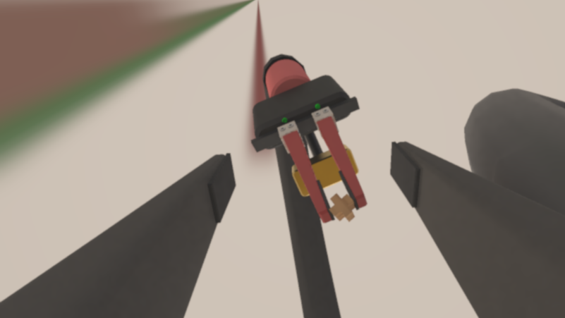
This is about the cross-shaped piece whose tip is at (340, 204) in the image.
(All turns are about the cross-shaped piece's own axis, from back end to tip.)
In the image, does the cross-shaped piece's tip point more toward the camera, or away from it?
Toward
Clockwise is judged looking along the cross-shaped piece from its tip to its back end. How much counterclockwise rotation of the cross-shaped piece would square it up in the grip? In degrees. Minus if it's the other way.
-18
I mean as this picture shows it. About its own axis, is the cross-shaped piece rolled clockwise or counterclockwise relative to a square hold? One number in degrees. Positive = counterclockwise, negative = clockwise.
+18
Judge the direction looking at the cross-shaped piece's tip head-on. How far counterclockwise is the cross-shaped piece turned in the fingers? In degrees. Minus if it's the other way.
+18
